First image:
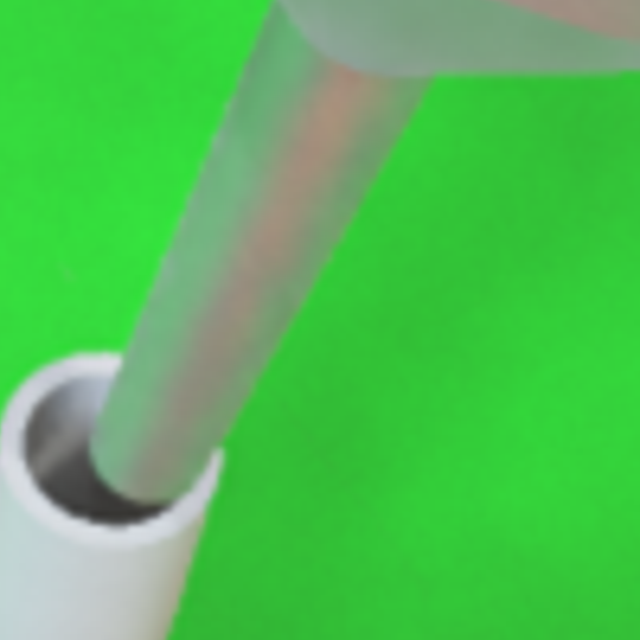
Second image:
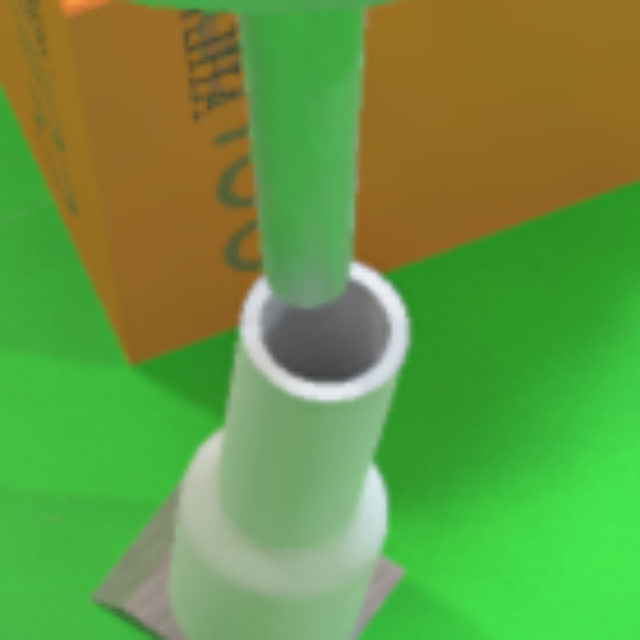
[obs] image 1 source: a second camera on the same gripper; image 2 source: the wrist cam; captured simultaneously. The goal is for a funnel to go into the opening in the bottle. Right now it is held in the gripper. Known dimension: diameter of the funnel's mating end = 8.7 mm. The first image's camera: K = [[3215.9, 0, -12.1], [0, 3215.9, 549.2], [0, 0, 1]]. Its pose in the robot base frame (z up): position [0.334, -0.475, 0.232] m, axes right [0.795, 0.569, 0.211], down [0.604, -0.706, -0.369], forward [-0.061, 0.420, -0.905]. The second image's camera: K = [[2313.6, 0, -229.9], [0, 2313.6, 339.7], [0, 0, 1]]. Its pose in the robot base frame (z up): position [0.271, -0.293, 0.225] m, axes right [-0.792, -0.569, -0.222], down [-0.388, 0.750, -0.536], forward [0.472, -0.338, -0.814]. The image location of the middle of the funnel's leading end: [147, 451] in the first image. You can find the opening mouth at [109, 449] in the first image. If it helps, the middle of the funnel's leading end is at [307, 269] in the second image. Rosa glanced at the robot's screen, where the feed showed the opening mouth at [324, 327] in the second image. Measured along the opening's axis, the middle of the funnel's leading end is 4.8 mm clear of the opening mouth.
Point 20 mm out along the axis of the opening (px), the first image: [155, 268]
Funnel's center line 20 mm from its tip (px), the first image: [239, 267]
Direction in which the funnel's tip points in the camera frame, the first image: [-0.20, 0.46, 0.86]
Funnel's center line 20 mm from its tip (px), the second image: [304, 140]
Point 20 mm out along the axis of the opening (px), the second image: [353, 202]
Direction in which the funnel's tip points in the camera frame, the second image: [0.21, 0.45, 0.87]
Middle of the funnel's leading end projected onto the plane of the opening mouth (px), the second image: [301, 298]
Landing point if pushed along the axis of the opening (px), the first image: [136, 491]
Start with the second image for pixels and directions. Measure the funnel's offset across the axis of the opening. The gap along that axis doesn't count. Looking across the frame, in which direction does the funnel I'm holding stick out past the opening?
To the left.
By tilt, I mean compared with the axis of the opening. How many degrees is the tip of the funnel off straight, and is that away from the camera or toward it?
2°, away from the camera
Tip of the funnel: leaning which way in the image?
Right
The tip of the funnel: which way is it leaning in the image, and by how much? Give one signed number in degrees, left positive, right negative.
-6°
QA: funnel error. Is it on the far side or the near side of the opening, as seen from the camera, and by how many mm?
Far side, 2 mm
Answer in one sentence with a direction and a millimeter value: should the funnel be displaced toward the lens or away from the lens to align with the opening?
It should be displaced 2 mm toward the lens.
